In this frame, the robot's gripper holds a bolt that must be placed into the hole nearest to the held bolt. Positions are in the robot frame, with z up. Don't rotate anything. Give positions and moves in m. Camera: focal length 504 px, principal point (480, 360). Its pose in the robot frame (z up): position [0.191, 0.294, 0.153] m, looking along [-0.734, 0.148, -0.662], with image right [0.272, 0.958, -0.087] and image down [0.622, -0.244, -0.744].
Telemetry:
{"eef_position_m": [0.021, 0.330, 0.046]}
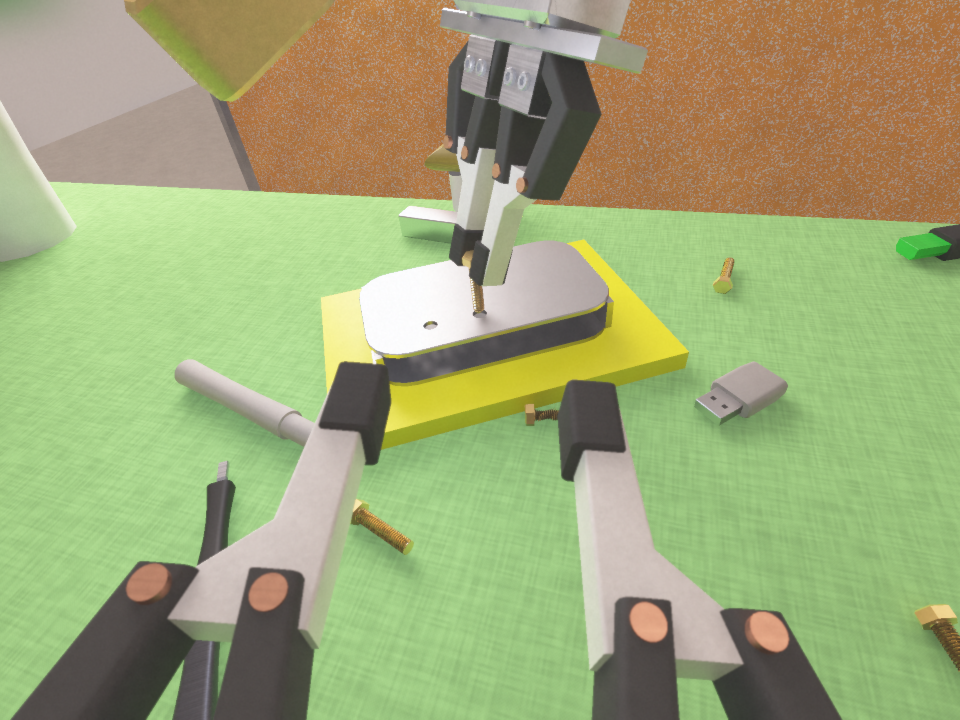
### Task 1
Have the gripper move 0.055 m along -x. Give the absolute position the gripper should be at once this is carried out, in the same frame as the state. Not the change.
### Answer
[-0.034, 0.330, 0.046]
